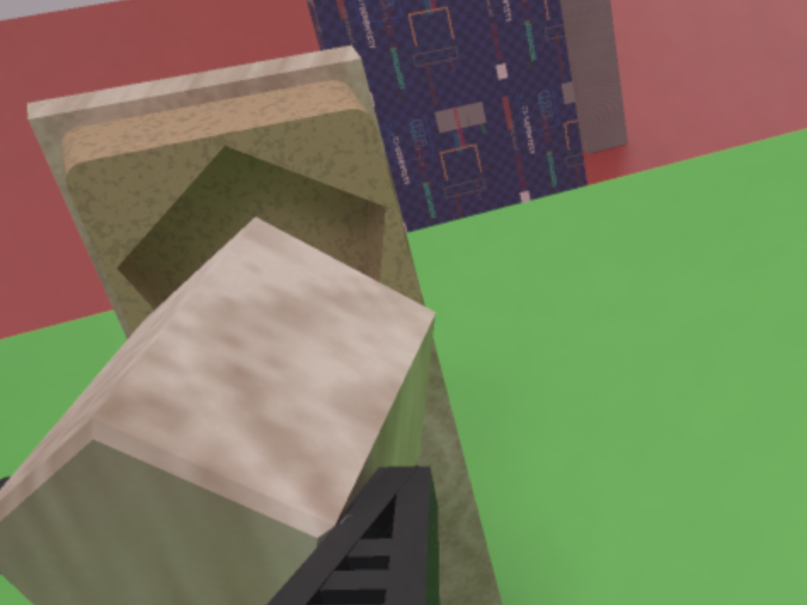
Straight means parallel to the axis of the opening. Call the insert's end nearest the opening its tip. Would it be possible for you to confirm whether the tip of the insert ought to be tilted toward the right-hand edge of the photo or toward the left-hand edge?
It ought to be tilted toward the left-hand edge.

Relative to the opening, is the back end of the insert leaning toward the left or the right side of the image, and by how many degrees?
Toward the left side, 28 degrees

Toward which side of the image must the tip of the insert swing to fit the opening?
Left

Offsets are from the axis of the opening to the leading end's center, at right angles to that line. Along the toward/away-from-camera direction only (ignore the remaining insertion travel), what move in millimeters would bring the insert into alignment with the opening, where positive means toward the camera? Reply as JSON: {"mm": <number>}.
{"mm": -8}

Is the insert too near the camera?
Yes
